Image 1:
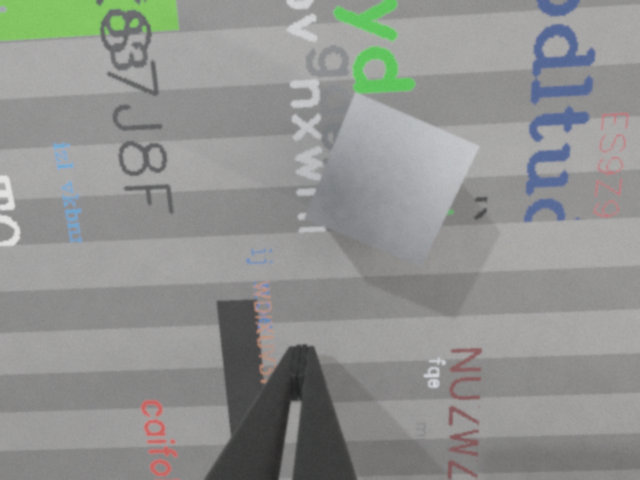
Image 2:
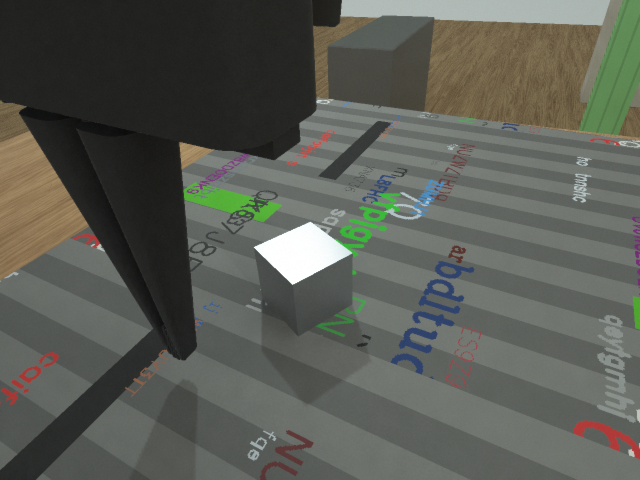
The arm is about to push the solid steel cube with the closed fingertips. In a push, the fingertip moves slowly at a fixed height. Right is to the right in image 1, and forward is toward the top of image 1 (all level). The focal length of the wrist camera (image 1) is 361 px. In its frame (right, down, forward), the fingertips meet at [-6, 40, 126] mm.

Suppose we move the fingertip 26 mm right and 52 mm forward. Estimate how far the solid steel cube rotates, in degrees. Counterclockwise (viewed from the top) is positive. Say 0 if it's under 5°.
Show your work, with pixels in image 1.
The push goes from [302, 355] to [380, 207].
In image 1, it goes mostly up.
The center of mass is at [380, 181].
The push's line passes right of the center of mass.
Pushing up, right of the center of mass, turns it counterclockwise.
Answer: 24

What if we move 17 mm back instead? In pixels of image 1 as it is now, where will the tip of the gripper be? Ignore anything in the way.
[302, 398]
